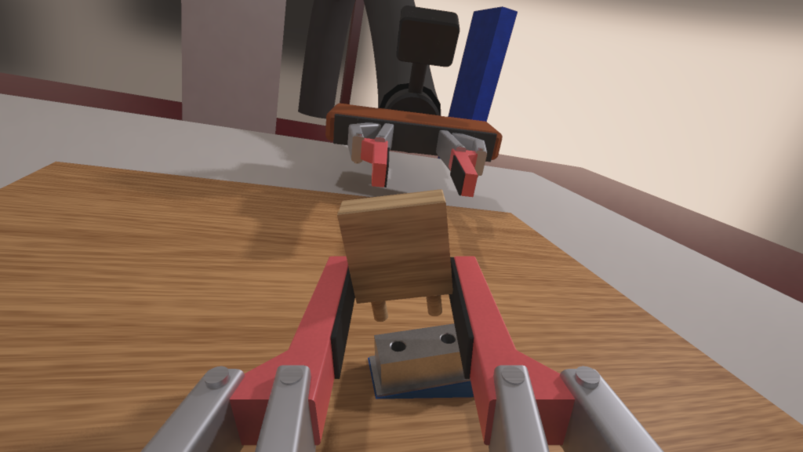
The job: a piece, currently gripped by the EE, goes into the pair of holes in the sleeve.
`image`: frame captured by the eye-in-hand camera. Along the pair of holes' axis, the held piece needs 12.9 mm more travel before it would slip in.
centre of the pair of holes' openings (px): (423,342)
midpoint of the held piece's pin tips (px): (408,315)
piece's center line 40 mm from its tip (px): (392,209)
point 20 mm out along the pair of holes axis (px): (424,295)
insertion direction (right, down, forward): [0.00, 0.91, 0.42]
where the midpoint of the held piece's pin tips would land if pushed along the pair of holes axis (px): (408,345)
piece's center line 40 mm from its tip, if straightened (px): (408,206)
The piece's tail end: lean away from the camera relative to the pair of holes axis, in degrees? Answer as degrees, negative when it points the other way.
-2
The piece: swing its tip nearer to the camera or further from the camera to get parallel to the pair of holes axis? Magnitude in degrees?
nearer, 2 degrees
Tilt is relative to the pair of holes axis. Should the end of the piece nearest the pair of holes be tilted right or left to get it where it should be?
left
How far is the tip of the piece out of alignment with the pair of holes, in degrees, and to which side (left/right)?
7 degrees, right
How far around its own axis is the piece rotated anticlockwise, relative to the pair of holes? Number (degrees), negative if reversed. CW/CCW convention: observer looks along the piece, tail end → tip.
-12
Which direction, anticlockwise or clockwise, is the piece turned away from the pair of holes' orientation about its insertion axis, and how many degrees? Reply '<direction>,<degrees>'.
clockwise,12
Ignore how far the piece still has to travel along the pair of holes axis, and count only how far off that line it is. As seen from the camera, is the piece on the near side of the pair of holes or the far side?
near
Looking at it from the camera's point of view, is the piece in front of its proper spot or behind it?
front
